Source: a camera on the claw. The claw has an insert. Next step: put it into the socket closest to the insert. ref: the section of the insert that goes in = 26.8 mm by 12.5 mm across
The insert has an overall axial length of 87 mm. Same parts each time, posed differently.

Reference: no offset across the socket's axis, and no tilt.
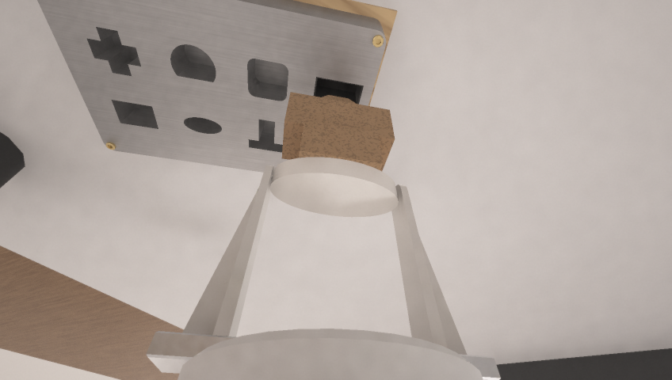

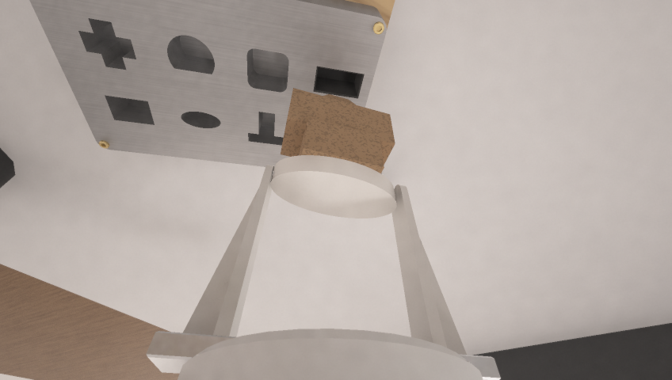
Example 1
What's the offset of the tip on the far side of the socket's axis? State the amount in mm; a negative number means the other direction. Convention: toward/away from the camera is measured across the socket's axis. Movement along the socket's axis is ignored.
+5.2
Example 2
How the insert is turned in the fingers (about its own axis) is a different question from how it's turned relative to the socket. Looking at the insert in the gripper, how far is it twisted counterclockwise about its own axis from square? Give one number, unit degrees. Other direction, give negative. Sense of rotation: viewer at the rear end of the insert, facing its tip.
-5
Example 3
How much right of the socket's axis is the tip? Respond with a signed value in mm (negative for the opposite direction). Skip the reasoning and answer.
-1.8
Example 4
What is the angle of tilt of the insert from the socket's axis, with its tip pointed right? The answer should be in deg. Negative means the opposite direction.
+3
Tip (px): (337, 100)
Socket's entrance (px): (338, 83)
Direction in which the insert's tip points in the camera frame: [0.01, -0.71, 0.71]

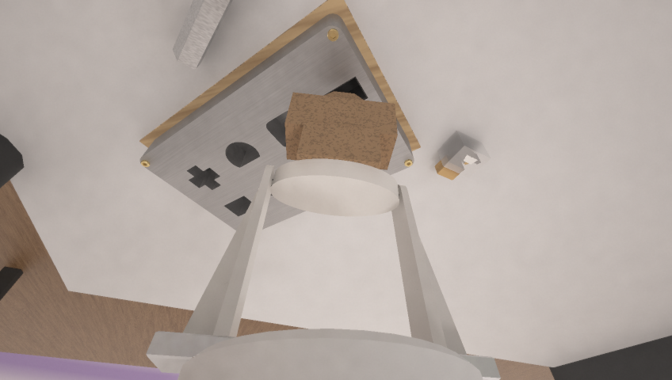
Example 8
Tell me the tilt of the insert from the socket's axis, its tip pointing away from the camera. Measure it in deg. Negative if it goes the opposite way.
-2
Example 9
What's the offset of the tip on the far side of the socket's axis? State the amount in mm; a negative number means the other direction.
-6.8
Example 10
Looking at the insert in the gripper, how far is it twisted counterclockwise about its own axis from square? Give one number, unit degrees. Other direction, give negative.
+6
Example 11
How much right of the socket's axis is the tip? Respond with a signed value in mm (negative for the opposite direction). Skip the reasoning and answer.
+1.4
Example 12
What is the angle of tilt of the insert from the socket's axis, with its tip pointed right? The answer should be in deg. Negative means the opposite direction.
+3
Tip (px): (343, 96)
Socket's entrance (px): (341, 99)
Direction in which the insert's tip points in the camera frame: [0.06, -0.73, 0.68]

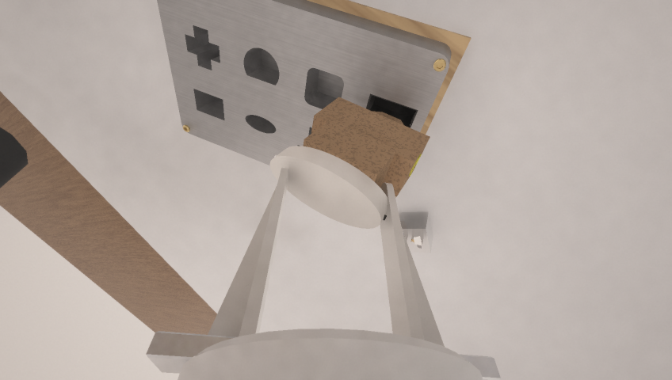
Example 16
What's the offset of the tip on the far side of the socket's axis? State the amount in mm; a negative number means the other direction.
+2.4
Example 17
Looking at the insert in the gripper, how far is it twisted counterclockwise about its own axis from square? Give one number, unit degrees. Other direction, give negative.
0
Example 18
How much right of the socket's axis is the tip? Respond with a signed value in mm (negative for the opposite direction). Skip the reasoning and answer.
+1.9
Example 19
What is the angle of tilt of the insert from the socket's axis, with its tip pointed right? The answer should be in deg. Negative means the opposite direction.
+9
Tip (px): (389, 120)
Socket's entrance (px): (389, 114)
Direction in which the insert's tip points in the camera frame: [0.48, -0.54, 0.70]

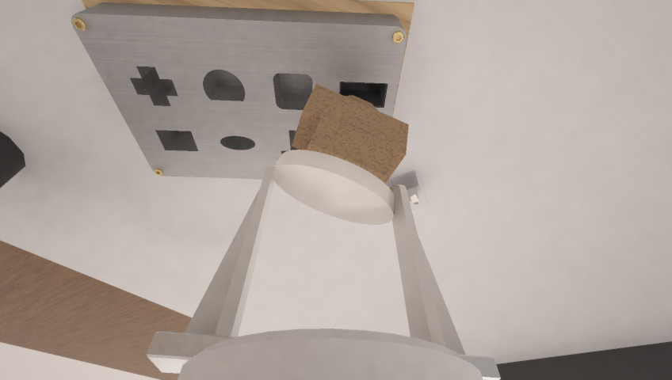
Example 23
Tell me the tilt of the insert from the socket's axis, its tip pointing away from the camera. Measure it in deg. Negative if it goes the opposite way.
+2
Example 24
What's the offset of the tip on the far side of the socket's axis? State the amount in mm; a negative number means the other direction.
-0.5
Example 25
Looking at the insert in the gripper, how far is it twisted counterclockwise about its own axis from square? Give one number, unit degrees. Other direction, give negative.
-9
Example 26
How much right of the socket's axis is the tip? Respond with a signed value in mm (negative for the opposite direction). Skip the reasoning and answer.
-2.0
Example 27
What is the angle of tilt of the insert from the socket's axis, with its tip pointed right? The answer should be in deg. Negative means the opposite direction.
+10
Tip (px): (360, 103)
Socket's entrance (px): (362, 95)
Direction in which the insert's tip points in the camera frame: [0.20, -0.69, 0.70]
